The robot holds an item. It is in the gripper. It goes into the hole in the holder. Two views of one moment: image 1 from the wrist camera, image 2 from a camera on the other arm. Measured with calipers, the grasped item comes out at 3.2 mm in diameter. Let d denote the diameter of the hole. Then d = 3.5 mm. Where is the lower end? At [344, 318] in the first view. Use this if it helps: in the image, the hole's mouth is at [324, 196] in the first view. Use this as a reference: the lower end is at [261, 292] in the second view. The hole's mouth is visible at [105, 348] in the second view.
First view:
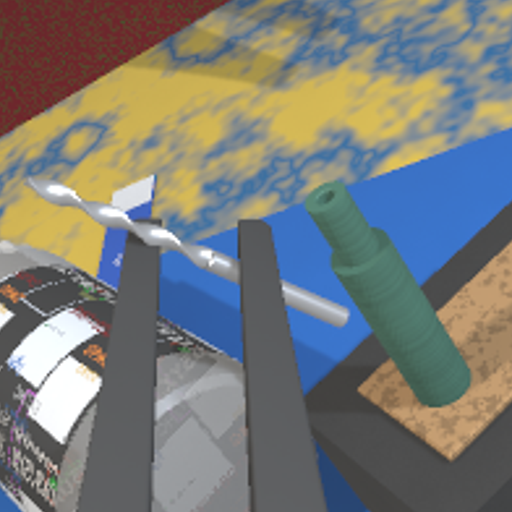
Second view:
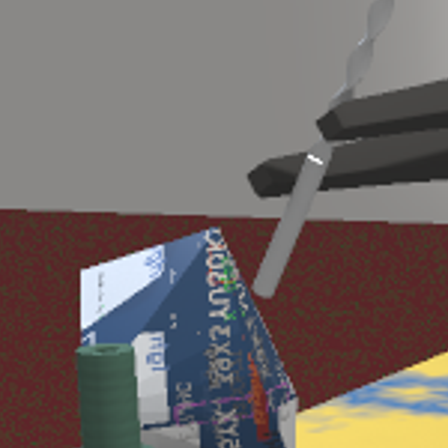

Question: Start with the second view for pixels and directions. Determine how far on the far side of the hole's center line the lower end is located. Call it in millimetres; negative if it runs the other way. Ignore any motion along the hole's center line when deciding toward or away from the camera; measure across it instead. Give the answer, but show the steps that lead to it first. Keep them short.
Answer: The second view: lower end at [261, 292], hole at [105, 348]
The first view: lower end at [344, 318], hole at [324, 196]
Let g be the gap along the axis, d the offset away from the second view's camera, and s the offset to the right in the second view
s ≈ 22.8 mm
In the second view it looks 6.9 mm out along the axis: 0.98 g + 0.18 d - 0.01 s = 6.9
In the first view it looks -17.5 mm out along the axis: 0.84 g - 0.49 d - 0.26 s = -17.5
Solving: g = 2.2 mm, d = 27.4 mm
=> +27.4

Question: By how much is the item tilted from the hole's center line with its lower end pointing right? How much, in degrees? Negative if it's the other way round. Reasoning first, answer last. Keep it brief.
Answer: Lower end at [261, 292]
30 mm back along its center line: [333, 122]
If it were straight, that would be at [248, 90]
The difference has a component of 79.5 px right
At about 6.9 px/mm, that's 79.5 / 6.9 = 11.5 mm
Its rear end leans asin(11.5 / 30) = 23° that way, so its lower end points left
=> -23

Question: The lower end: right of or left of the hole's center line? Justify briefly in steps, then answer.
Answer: Lower end at [261, 292], hole at [105, 348]
Gap along the axis ≈ 2.1 mm
Pushed straight in, it lands at [262, 306]
Its miss has a component of 160.1 px right
Scale that way ≈ 7.01 px/mm
Offset = 160.1 / 7.01 = 22.8 mm
=> Right

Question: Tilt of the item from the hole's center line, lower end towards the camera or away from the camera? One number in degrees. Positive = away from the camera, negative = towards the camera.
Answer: +22
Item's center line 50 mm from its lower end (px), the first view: [46, 189]
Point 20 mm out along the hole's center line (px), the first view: [272, 114]
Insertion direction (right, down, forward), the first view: [0.49, 0.71, 0.50]
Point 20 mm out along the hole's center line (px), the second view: [95, 203]
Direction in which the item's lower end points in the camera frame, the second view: [-0.29, 0.88, 0.37]
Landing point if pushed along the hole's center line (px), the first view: [350, 327]

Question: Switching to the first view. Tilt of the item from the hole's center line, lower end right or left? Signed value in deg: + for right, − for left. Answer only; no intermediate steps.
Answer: +30

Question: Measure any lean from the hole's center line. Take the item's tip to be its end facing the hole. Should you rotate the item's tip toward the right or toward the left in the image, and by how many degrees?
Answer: Toward the left, 30°
